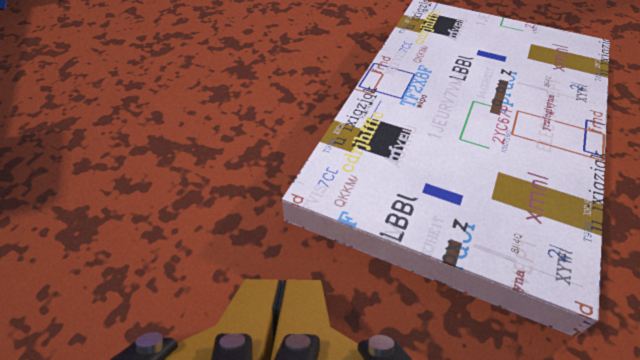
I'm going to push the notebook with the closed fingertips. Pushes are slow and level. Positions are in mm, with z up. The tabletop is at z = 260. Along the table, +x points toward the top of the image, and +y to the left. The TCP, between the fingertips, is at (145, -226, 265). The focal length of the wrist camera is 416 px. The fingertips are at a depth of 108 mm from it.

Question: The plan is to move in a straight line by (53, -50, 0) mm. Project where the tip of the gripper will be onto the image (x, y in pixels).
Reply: (437, 154)

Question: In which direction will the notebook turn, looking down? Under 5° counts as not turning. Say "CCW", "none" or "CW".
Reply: none
